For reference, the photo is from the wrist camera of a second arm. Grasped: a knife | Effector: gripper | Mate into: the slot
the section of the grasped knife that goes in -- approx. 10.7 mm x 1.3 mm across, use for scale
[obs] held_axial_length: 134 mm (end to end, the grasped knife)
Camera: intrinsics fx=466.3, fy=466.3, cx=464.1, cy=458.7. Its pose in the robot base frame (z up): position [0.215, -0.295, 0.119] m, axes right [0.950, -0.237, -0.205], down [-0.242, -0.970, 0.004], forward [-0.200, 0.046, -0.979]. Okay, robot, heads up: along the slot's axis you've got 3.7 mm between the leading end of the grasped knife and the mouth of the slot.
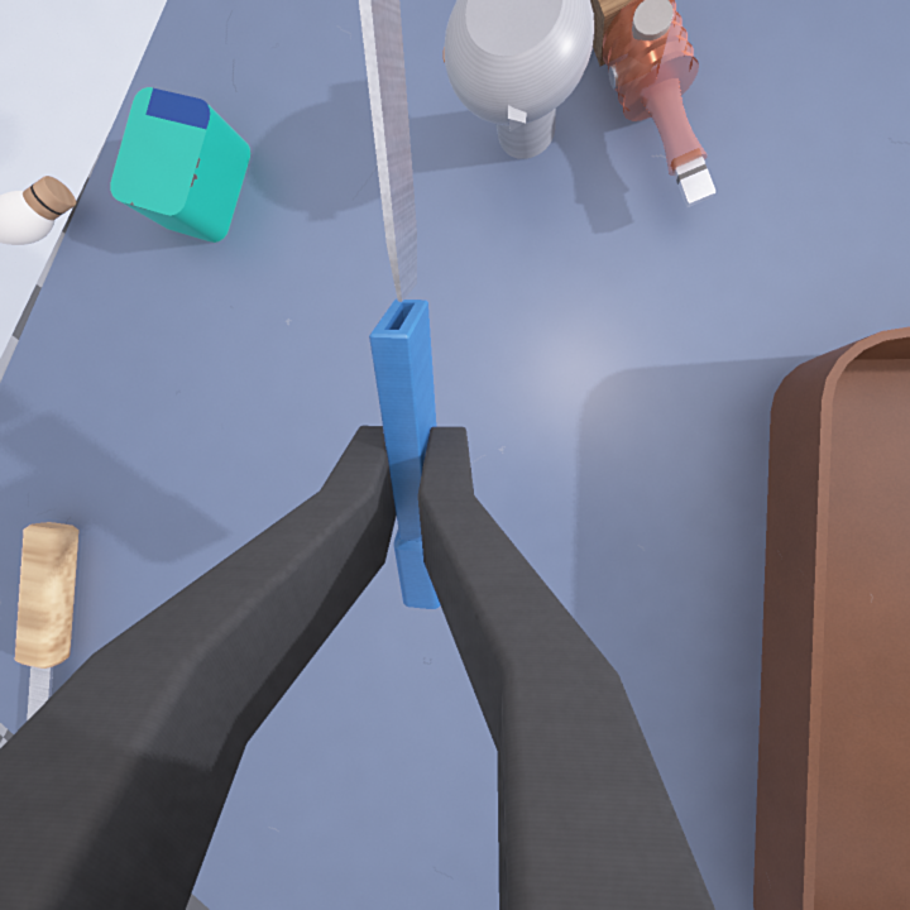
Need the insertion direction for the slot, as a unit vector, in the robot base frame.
[-0.30, -0.74, -0.60]
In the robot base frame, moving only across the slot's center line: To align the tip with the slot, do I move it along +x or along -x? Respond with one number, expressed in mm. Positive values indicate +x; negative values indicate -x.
-1
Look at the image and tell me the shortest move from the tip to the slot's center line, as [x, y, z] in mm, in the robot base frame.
[-1.5, 0.5, 0.1]
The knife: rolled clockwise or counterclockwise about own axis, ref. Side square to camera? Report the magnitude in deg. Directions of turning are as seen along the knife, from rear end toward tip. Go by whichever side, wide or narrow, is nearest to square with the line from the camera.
clockwise, 18°
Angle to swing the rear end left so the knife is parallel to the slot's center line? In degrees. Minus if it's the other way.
0
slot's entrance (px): [400, 315]
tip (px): [407, 292]
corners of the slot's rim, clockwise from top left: [402, 302], [415, 302], [398, 330], [384, 329]
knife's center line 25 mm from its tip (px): [388, 88]
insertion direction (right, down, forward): [0.02, 0.79, 0.62]
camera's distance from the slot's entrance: 8.0 cm
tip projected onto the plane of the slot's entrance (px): [409, 315]
